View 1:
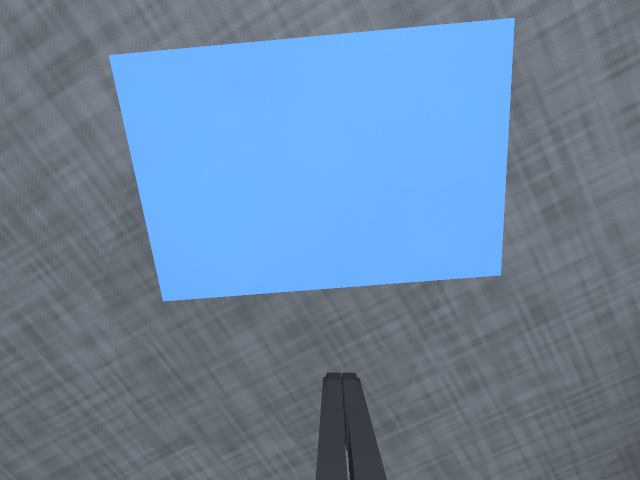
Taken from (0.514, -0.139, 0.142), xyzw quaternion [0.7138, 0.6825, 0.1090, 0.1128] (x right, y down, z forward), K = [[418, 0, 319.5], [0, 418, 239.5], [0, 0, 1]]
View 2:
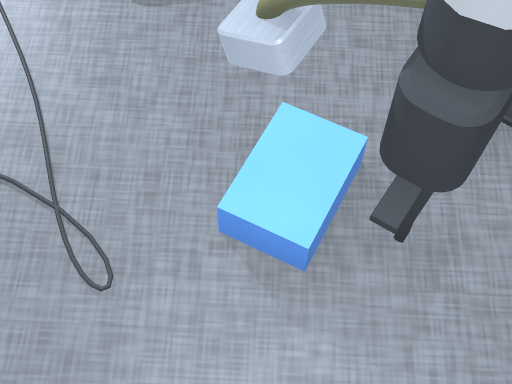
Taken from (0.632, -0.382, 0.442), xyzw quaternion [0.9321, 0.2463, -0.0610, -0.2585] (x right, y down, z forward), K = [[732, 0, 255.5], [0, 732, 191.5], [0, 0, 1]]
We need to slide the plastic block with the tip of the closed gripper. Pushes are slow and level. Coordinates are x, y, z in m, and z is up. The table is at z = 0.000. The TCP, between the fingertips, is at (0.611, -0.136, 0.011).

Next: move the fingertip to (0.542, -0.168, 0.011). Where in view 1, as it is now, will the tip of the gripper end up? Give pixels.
(232, 200)

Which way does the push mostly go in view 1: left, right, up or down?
up

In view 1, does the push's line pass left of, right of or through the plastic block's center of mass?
Left of it

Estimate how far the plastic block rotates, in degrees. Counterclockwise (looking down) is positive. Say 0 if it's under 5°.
-26

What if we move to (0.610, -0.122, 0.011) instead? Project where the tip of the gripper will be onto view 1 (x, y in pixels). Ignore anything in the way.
(378, 376)

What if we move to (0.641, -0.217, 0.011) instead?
(137, 453)
